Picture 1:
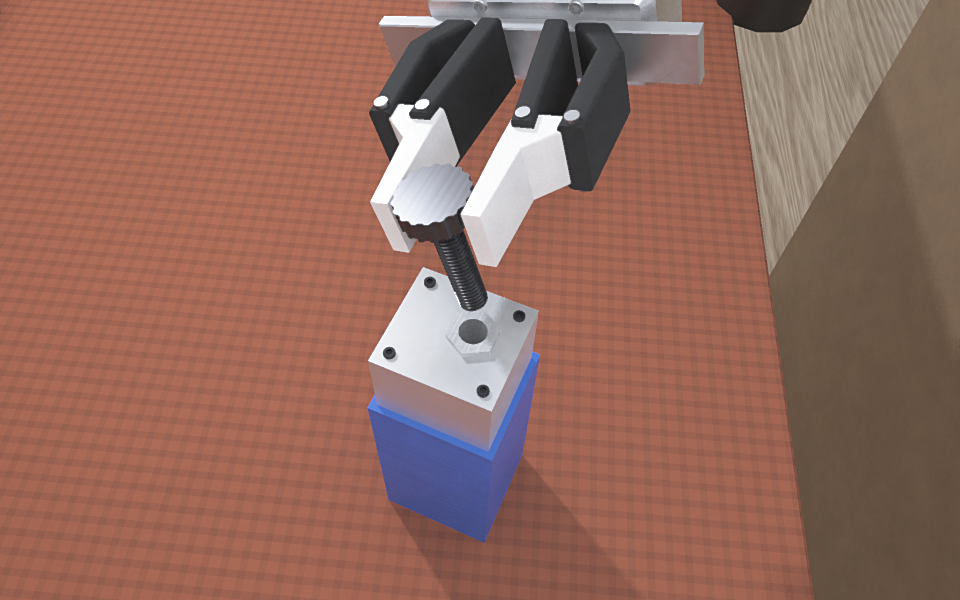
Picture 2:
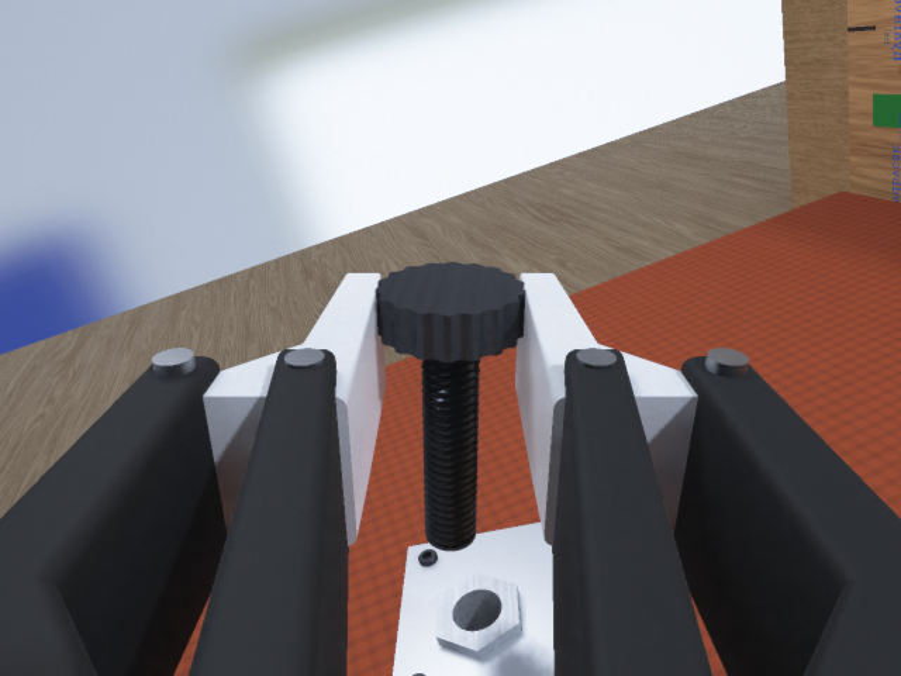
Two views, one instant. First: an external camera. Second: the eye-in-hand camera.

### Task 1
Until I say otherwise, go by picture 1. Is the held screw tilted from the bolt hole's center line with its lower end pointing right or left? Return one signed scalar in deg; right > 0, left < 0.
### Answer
15

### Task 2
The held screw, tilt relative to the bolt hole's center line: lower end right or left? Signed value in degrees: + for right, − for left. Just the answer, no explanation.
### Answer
15

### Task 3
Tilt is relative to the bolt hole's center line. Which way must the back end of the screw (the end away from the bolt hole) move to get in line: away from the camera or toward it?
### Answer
Toward it

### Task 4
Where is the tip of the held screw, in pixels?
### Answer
(473,300)

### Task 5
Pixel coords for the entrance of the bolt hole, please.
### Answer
(473,331)

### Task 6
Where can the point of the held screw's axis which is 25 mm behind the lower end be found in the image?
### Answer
(454,251)

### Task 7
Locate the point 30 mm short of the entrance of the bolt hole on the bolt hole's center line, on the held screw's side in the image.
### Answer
(474,283)

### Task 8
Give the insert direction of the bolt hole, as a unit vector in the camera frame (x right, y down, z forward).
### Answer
[-0.01, 0.55, 0.84]

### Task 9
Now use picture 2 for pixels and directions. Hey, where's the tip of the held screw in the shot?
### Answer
(450,534)

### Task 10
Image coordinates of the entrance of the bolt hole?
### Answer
(476,609)

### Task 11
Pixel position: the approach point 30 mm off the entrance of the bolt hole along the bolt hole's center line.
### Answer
(436,496)

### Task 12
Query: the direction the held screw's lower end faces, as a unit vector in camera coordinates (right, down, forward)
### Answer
[0.00, 0.91, 0.42]

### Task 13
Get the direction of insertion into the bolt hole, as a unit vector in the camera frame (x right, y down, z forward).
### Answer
[0.26, 0.87, 0.42]

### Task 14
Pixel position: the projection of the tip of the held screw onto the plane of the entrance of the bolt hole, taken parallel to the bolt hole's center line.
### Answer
(477,609)

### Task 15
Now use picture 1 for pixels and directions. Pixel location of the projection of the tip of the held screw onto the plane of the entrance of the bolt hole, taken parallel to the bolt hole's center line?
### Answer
(472,331)
